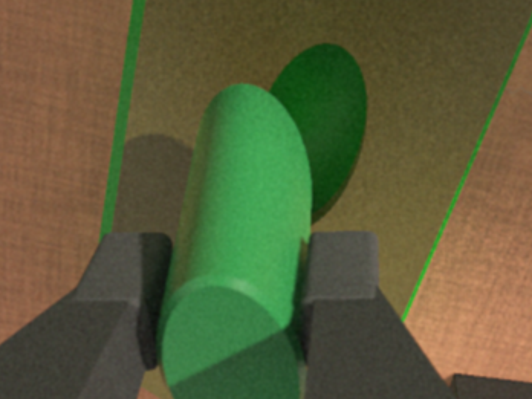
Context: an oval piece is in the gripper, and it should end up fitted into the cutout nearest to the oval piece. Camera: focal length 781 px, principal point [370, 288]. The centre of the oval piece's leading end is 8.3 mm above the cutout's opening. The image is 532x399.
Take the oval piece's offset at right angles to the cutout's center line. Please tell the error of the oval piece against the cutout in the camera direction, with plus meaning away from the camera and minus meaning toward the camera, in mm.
+3.0 mm
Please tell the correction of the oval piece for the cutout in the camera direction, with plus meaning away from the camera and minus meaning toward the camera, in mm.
-3.0 mm
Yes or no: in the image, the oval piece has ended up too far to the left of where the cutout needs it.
Yes
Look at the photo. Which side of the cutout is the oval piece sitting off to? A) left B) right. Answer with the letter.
A
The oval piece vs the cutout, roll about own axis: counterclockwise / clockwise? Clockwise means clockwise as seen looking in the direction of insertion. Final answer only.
counterclockwise
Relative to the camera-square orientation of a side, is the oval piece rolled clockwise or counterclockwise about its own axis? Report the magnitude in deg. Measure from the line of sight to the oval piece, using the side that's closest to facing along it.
11 degrees counterclockwise
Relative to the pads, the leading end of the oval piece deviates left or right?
left
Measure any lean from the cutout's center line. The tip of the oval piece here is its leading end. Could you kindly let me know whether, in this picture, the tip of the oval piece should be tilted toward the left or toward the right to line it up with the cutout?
The tip should be tilted toward the right.
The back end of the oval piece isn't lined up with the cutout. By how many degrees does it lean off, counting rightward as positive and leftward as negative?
+4°
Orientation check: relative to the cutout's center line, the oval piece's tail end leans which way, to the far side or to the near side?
far side
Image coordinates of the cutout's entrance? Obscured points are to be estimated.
[306, 144]
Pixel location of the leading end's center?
[254, 178]
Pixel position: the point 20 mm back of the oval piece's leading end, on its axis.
[244, 278]
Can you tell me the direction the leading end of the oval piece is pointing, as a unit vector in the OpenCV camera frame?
[-0.04, -0.71, 0.70]
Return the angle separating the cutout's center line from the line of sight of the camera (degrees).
25
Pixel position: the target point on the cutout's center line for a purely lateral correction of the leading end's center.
[303, 169]
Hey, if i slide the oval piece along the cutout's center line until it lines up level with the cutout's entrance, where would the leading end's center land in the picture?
[261, 153]
